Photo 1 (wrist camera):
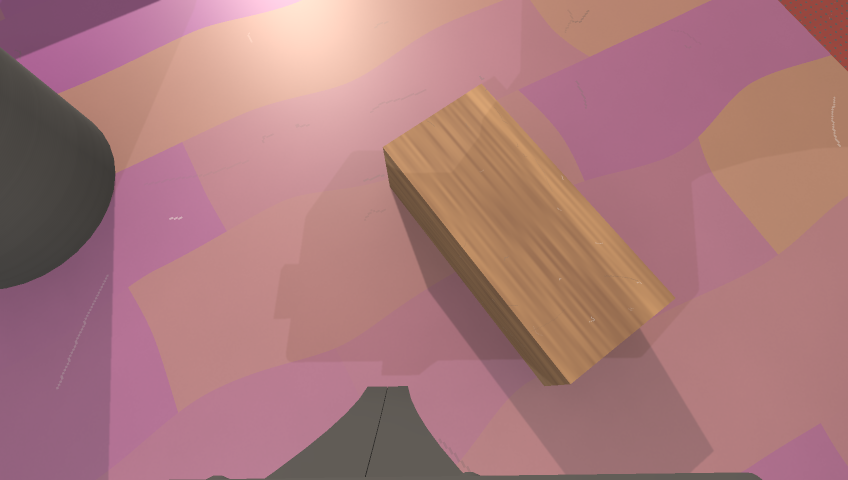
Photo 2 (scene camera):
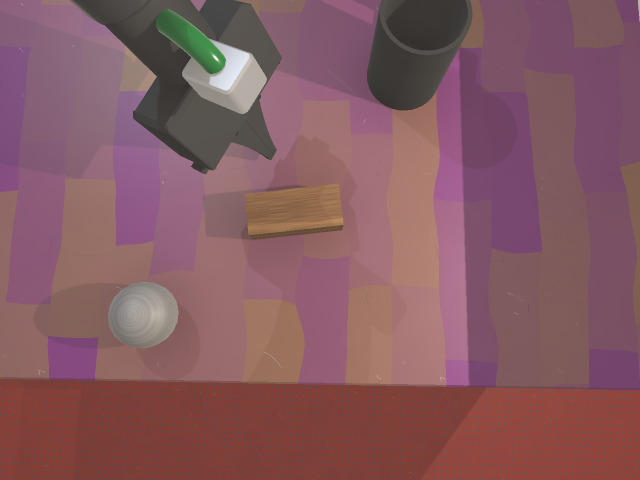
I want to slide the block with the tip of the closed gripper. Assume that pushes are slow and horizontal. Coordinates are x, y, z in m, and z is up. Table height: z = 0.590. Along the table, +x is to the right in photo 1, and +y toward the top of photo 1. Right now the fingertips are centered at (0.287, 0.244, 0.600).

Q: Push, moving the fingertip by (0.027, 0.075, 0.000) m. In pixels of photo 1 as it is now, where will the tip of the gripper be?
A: (471, 162)

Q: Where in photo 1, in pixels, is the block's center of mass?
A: (512, 234)

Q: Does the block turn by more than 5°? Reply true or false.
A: true
